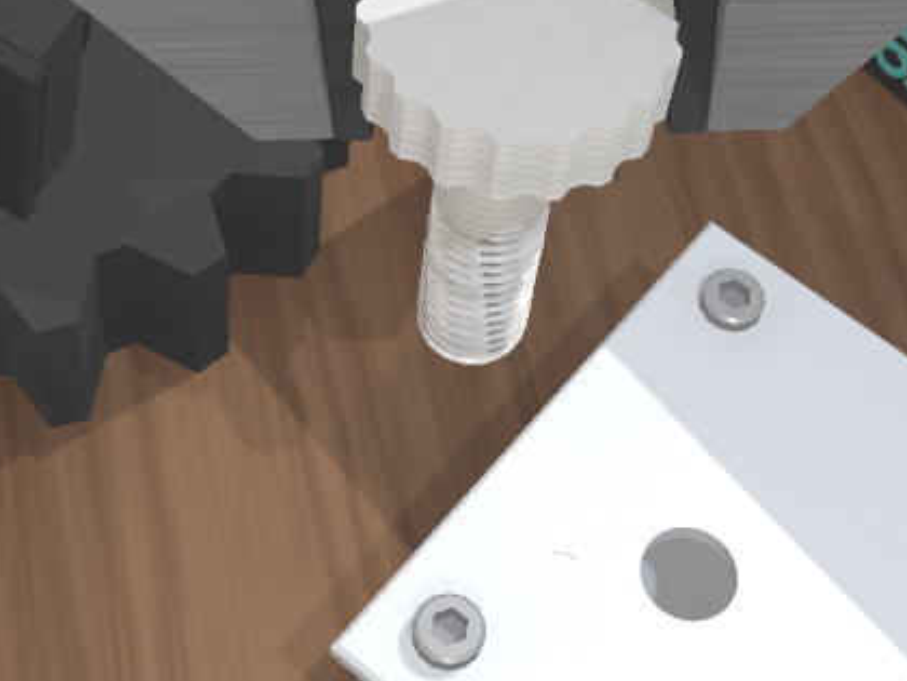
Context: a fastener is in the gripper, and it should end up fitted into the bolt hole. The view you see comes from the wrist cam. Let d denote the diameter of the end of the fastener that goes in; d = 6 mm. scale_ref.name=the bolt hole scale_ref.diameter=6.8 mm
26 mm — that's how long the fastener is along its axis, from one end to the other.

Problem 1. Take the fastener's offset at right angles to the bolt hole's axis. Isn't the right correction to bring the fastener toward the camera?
No
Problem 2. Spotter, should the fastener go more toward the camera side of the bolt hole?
No
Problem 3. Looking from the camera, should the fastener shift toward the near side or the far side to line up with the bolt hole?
Far side
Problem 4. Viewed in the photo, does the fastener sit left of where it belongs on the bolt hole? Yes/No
Yes
